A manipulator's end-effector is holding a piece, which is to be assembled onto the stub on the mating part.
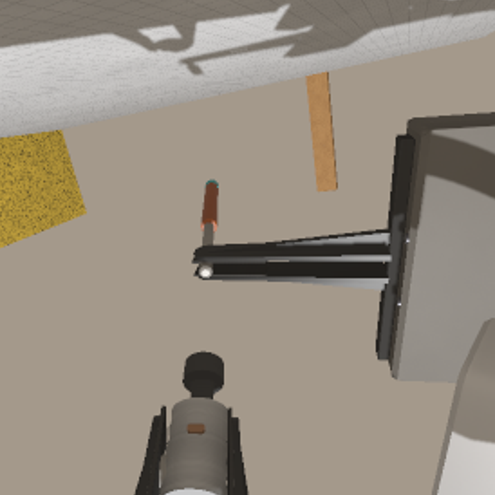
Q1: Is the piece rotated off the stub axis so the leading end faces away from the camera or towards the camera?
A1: Towards
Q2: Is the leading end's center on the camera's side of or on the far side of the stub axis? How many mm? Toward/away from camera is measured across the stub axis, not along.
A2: 0 mm
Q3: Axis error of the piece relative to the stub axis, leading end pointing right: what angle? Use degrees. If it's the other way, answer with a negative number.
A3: 1
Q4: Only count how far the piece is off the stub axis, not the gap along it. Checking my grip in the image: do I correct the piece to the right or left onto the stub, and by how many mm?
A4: Left, 2 mm
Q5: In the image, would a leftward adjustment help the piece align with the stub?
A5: Yes
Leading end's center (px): x=204, y=364
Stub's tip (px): x=205, y=273
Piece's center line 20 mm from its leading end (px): x=200, y=411
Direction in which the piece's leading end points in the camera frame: [0.03, -0.63, 0.78]
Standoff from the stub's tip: 70 mm
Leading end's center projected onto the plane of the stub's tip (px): x=209, y=273
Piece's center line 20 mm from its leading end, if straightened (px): x=202, y=404
